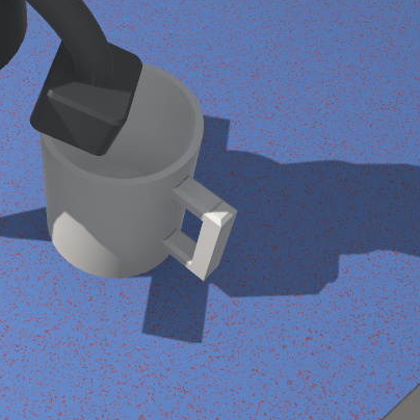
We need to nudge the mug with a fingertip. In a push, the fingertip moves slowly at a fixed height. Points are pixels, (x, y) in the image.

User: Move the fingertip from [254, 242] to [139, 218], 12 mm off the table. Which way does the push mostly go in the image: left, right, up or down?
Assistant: left

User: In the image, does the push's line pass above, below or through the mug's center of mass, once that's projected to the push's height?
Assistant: Through it

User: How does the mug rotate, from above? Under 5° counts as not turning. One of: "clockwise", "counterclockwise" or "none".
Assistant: none
